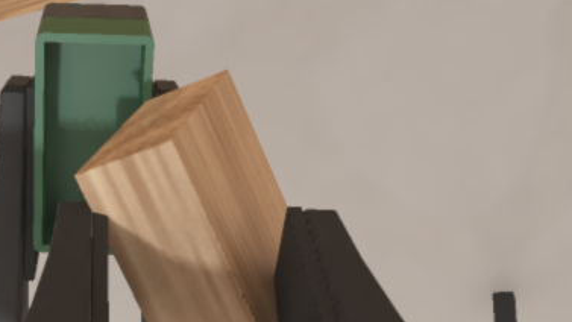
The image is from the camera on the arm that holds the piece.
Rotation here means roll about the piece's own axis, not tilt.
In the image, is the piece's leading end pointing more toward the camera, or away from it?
Away

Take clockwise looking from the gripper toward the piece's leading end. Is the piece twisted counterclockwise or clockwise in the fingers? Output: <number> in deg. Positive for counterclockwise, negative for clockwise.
29

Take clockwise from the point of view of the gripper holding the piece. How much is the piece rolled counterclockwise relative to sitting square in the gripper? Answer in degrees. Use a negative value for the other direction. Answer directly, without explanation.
29

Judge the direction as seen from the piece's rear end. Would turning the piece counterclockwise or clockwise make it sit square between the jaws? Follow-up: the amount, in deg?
29° clockwise
